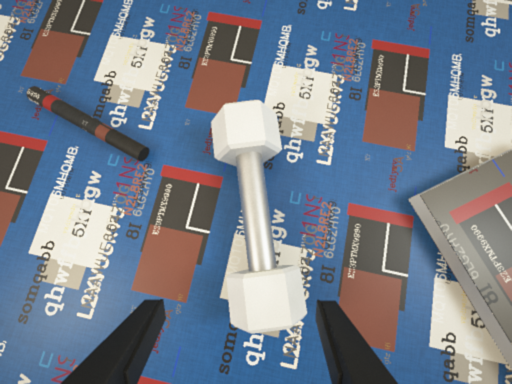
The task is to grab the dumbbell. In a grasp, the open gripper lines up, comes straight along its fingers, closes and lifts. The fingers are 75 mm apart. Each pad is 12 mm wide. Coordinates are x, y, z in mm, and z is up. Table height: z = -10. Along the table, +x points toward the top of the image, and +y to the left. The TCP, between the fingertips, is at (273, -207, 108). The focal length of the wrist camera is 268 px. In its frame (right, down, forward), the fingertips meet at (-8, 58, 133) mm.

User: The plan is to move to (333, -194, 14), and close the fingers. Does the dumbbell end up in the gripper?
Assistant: Yes.

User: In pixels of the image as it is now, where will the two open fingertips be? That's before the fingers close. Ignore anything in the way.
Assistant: (190, 213) and (275, 213)
